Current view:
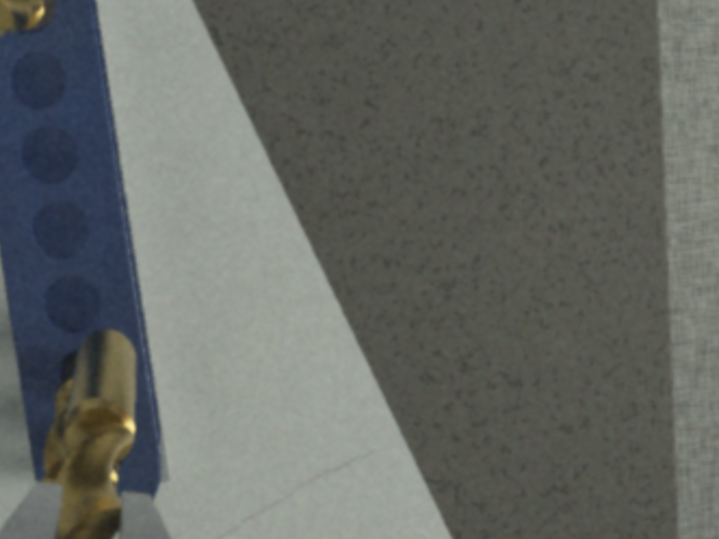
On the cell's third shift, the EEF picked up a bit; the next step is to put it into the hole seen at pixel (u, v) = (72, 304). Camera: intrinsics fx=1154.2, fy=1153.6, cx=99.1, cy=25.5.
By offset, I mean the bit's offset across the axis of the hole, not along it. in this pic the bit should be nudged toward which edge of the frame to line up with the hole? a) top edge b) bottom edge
b
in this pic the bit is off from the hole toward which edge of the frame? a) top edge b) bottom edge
a
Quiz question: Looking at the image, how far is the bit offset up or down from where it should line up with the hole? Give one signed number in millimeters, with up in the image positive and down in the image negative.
+4 mm
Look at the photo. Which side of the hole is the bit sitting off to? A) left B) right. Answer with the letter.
B
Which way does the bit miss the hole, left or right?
right
